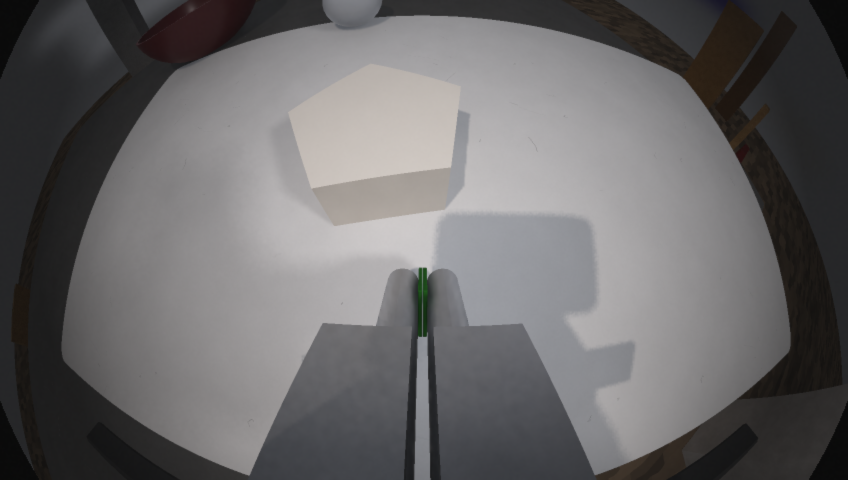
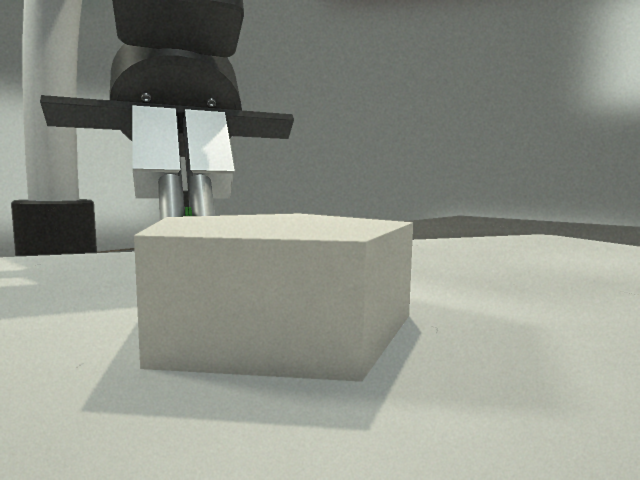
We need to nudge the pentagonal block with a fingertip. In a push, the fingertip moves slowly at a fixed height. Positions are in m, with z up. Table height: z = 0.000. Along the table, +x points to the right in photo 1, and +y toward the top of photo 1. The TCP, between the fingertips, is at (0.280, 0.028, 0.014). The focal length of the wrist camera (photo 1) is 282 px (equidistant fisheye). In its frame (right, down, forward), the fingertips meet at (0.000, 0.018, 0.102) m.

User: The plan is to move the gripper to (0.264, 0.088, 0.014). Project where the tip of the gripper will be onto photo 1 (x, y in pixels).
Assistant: (386, 160)

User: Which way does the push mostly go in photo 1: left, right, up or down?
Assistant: up

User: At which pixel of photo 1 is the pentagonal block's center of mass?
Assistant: (378, 137)

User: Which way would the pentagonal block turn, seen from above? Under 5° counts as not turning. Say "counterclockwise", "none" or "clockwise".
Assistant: none

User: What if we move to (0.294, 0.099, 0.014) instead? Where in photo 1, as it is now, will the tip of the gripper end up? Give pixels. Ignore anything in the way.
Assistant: (451, 143)

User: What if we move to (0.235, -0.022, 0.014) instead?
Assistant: (297, 415)

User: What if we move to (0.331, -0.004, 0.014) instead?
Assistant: (559, 368)
